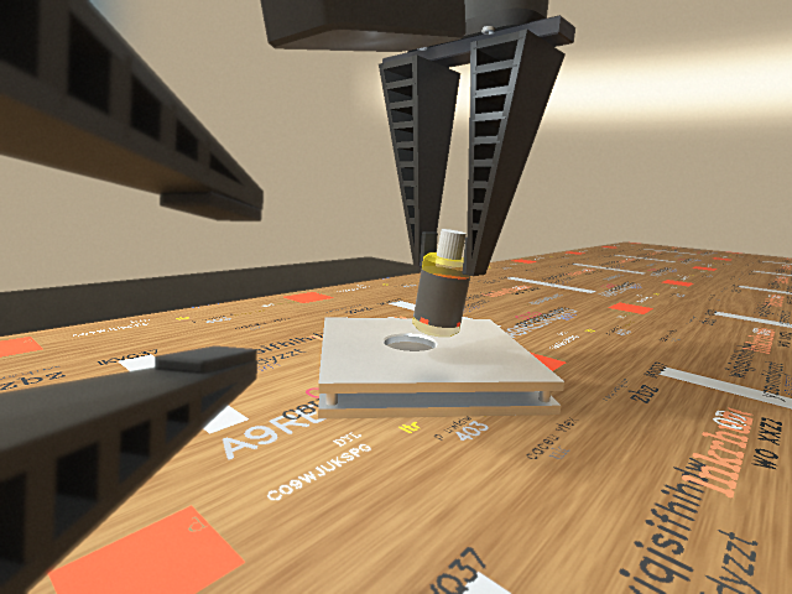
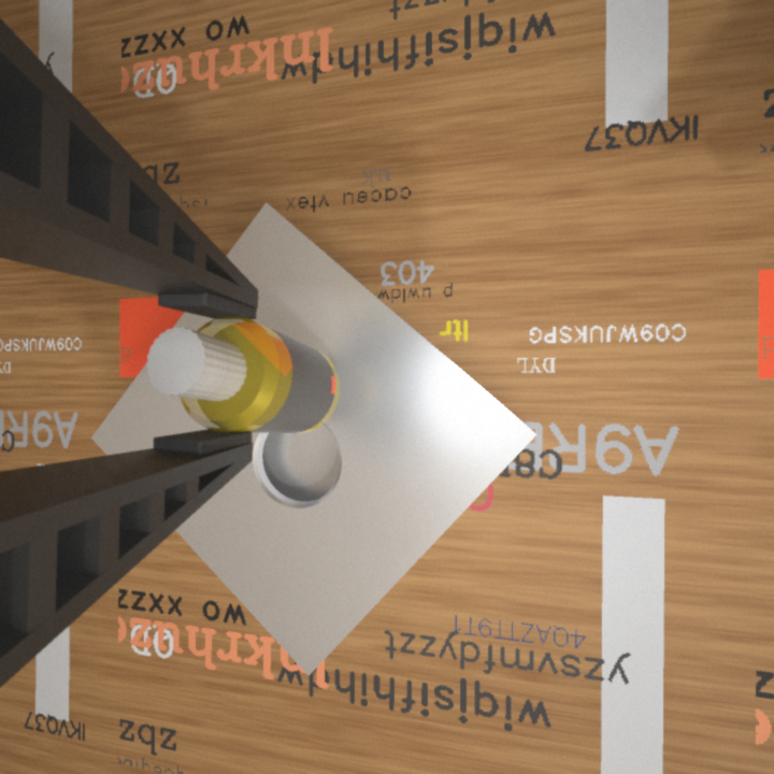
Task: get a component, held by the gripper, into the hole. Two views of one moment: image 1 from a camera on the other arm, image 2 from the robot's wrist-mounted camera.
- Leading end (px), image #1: [435, 329]
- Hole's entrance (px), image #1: [410, 341]
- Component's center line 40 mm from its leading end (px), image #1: [450, 249]
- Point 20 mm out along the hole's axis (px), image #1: [412, 305]
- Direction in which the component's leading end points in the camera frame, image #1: [-0.15, 0.95, 0.26]
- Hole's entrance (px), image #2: [296, 460]
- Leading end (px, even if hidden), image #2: [302, 390]
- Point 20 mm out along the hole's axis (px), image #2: [263, 472]
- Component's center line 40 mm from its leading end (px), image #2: [207, 368]
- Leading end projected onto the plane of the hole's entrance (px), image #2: [320, 390]
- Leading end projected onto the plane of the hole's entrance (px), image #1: [433, 355]
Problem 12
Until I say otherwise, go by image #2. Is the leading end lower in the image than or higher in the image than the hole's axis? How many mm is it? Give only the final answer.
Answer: Higher, 19 mm
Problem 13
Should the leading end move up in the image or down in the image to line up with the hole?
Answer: Down
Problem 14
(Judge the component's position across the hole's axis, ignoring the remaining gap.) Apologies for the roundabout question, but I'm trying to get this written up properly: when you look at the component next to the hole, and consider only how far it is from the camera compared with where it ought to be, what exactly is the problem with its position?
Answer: It's too close to the camera
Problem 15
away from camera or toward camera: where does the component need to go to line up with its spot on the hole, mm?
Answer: away from camera, 12 mm
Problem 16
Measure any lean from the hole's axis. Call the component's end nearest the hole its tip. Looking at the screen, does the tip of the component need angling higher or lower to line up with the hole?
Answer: Higher
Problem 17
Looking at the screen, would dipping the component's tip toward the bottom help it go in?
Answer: No
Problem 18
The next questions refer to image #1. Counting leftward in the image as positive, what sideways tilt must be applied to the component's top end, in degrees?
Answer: 6.3°
